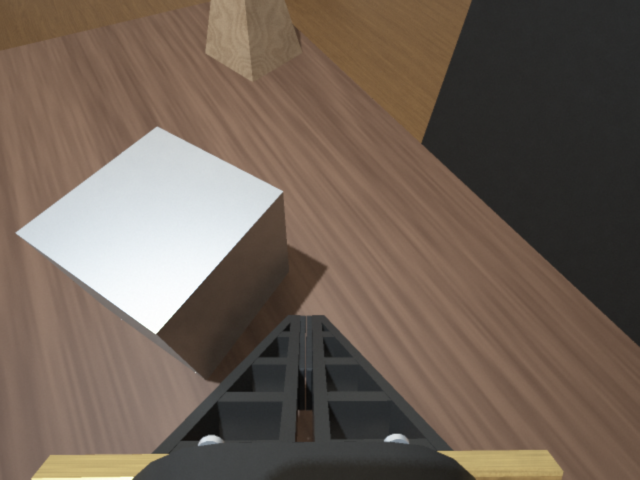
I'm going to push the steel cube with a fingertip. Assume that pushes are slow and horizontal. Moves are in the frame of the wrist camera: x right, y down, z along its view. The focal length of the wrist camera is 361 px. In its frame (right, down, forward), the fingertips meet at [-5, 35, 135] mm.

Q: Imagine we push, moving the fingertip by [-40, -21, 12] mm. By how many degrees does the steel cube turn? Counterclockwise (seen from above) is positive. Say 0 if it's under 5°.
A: 0

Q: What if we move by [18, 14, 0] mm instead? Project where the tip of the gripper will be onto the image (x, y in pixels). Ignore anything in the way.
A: [353, 370]
